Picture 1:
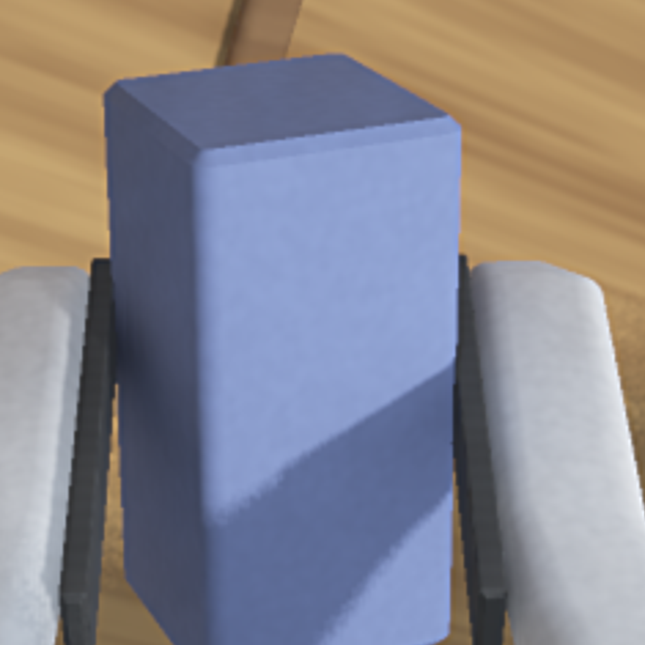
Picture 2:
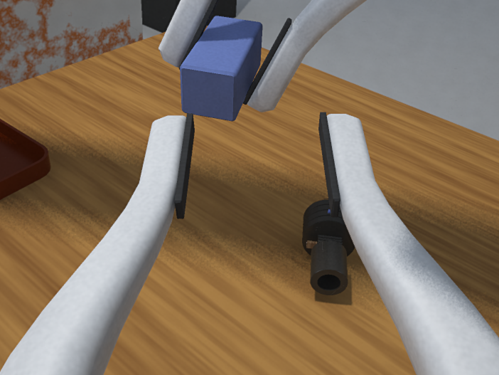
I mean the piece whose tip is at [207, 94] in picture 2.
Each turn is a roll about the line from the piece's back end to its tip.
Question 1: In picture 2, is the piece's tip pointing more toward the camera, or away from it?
toward
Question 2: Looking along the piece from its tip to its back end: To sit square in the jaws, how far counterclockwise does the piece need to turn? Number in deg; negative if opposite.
-23
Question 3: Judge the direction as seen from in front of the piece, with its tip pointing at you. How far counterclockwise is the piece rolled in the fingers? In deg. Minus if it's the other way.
+23
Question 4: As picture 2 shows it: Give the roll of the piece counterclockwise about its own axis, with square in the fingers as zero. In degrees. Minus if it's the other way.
+23
